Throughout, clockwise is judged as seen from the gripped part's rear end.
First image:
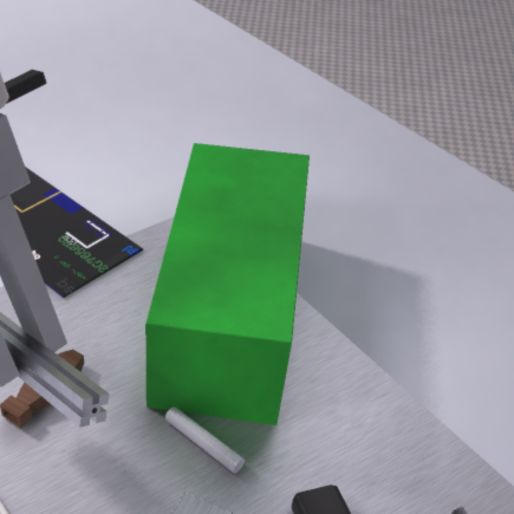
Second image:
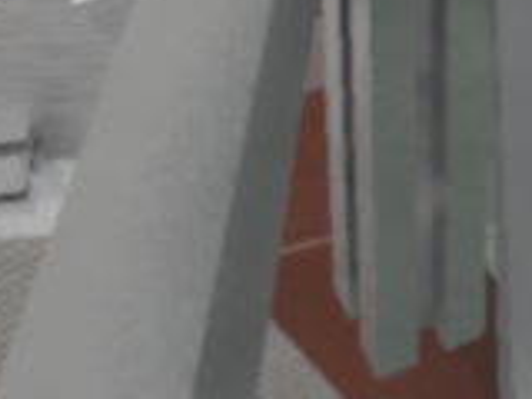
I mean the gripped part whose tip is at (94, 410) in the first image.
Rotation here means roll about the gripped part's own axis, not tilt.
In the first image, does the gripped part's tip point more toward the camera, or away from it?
toward
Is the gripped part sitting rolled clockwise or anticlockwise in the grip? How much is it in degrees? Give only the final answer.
anticlockwise, 26 degrees
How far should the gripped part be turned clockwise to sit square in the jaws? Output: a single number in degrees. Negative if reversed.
26
